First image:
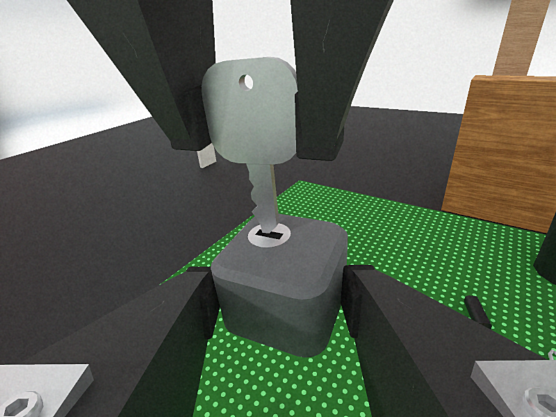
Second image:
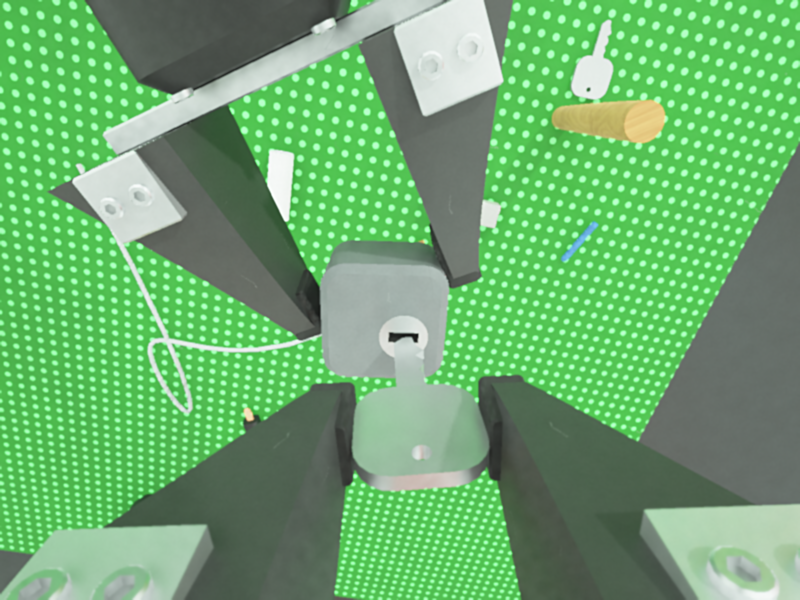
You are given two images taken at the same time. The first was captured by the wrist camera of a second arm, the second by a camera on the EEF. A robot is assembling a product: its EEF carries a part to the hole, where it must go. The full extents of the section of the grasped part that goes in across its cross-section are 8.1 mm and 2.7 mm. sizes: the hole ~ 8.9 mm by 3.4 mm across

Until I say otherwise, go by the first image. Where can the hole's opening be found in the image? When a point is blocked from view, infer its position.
(269, 234)

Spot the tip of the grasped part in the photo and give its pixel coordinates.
(267, 230)

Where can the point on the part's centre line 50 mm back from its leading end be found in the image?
(246, 66)

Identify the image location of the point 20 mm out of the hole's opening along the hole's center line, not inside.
(263, 178)

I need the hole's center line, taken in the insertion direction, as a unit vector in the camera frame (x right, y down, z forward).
[0.08, 0.86, 0.50]

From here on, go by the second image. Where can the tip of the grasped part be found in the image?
(407, 341)

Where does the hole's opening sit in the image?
(403, 337)

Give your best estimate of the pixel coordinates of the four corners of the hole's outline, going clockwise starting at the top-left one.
(388, 332), (419, 332), (418, 343), (388, 342)

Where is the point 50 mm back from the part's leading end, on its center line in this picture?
(423, 474)

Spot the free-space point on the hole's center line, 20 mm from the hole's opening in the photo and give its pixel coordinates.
(405, 375)

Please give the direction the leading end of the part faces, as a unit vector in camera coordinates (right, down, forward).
[-0.05, -0.42, 0.91]

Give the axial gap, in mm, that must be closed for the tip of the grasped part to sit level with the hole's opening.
0.5 mm

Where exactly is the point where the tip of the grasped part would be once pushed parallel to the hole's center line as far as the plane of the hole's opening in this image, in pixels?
(407, 340)

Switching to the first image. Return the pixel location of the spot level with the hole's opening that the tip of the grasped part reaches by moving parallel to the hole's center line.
(267, 232)

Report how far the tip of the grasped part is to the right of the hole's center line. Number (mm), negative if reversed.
-0.5

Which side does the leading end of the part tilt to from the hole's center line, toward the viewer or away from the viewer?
toward

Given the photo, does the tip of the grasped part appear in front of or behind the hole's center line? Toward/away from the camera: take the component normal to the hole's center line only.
behind

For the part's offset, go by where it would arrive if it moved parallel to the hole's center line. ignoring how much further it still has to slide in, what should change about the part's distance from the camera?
make it closer

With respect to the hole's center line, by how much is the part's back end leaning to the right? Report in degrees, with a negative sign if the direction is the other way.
-1
